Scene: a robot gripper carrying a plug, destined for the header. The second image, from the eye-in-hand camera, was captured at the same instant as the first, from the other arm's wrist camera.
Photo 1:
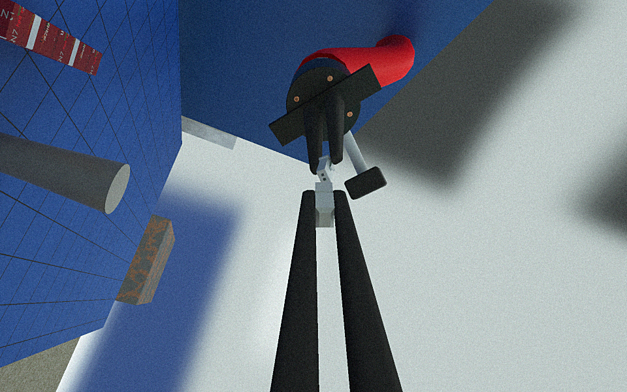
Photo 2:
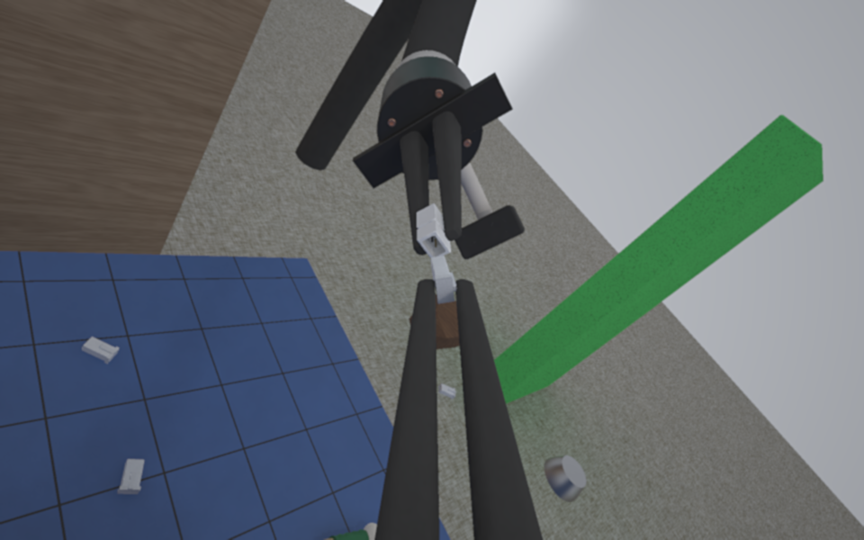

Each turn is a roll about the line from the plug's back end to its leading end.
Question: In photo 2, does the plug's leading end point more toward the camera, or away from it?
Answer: Away
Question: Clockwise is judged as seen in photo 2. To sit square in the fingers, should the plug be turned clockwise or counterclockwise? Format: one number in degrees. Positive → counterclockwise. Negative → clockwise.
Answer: -7
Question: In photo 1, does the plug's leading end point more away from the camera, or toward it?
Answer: Toward
